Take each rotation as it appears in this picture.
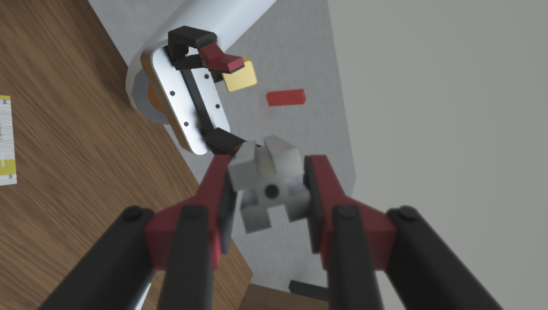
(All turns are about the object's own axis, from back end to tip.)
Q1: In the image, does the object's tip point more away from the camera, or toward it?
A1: Away
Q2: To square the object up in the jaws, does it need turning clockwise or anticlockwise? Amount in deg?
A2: Clockwise, 14°
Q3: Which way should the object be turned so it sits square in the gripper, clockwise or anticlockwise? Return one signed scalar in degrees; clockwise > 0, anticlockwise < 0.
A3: +14
